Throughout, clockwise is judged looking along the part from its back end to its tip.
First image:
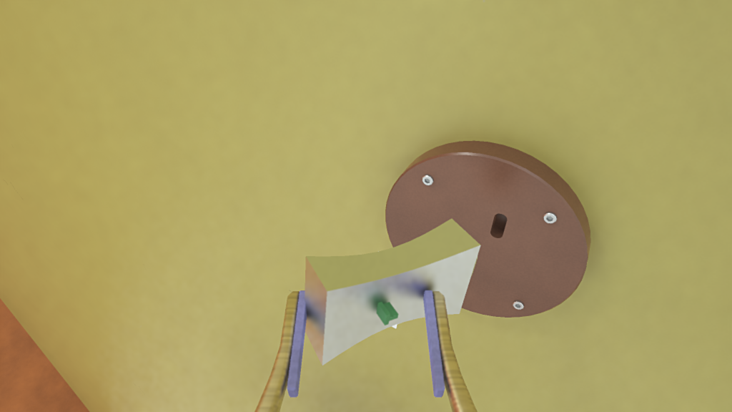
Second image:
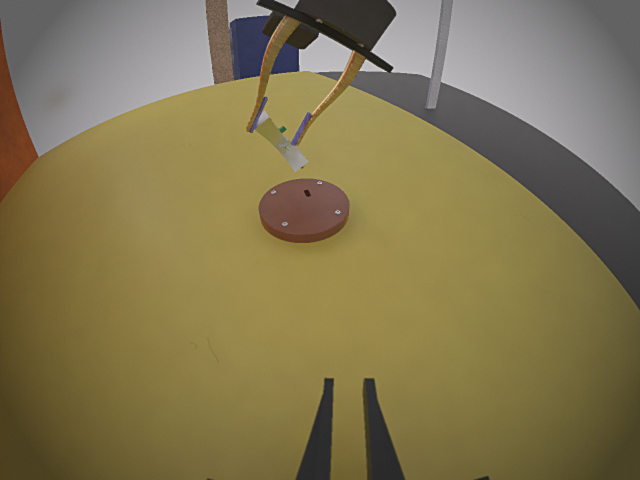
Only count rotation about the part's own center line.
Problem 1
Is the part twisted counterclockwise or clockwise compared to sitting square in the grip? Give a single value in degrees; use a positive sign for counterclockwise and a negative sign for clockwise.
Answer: -12
